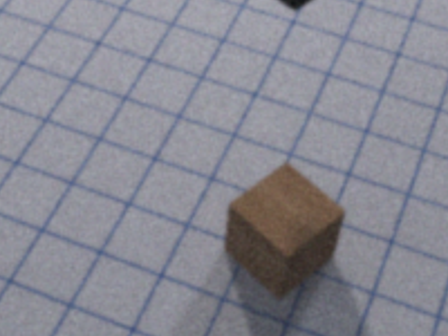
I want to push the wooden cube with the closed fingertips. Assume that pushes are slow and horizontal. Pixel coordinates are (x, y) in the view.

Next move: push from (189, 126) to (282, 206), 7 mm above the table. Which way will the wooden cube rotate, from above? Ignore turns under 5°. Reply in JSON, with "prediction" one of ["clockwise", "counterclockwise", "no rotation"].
{"prediction": "clockwise"}
